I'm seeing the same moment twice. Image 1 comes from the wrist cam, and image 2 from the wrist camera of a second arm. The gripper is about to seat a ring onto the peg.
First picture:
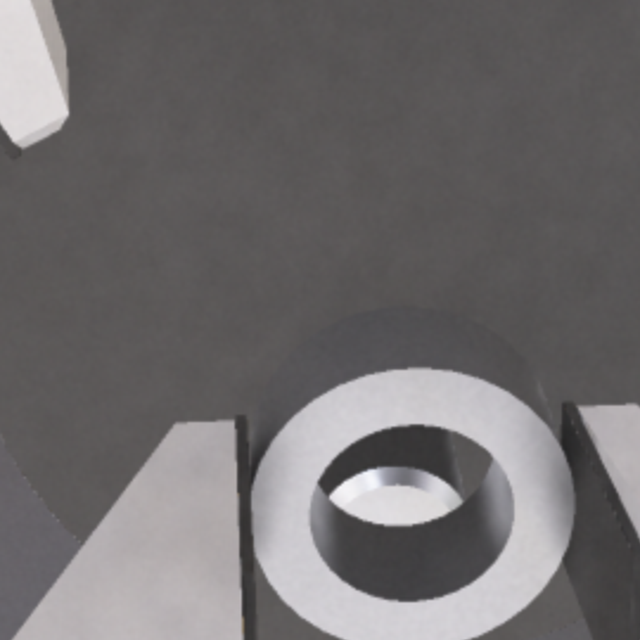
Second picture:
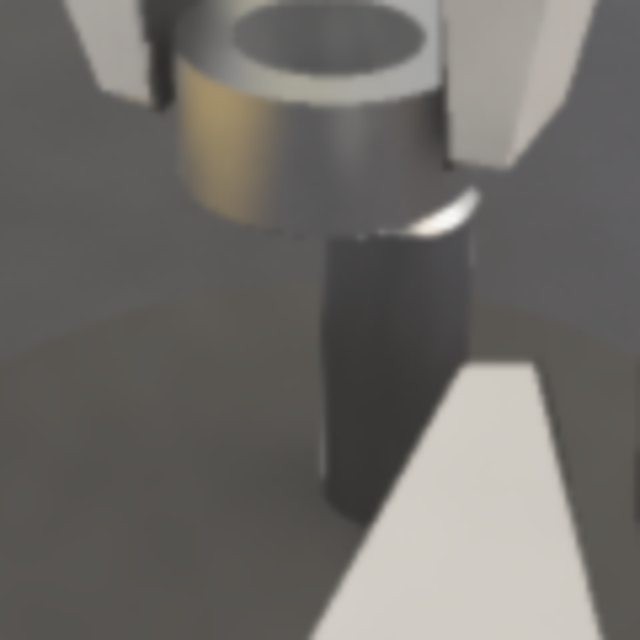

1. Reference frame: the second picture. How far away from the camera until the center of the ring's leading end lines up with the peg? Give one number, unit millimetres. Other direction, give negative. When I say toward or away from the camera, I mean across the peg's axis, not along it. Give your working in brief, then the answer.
The second picture: leading end at (328, 165), peg at (398, 182)
The first picture: leading end at (401, 443), peg at (393, 543)
Let g be the gap along the axis, d the offset away from the second picture's camera, and s the offset to the right in the second picture
s ≈ -7.6 mm
In the second picture it looks 1.6 mm out along the axis: 0.86 g + 0.5 d + 0.01 s = 1.6
In the first picture it looks -10.0 mm out along the axis: 0.5 g + 0.82 d + 0.27 s = -10.0
Solving: g = 11.7 mm, d = -16.9 mm
=> 16.9
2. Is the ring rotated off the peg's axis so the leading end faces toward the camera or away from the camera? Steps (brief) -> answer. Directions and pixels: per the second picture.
Leading end at (328, 165)
10 mm back along its center line: (328, 76)
If it were straight, that would be at (327, 77)
The difference has a component of 1.4 px away from the camera
At about 4.59 px/mm, that's 1.4 / 4.59 = 0.3 mm
Its rear end leans asin(0.3 / 10) = 2° that way, so its leading end points toward the camera
=> Toward
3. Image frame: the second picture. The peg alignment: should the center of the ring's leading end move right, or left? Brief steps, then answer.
Leading end at (328, 165), peg at (398, 182)
Gap along the axis ≈ 11.7 mm
Pushed straight on, it lands at (328, 260)
Its miss has a component of 68.6 px left
Scale that way ≈ 9.07 px/mm
Offset = 68.6 / 9.07 = 7.6 mm
=> Right
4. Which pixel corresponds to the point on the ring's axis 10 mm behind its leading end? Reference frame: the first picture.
(408, 492)
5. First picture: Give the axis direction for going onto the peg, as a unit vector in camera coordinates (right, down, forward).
[0.00, -0.43, 0.90]
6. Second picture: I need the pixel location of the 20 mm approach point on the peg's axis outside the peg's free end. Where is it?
(400, 21)
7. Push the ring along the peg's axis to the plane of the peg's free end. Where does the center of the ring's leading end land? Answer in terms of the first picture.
(393, 396)
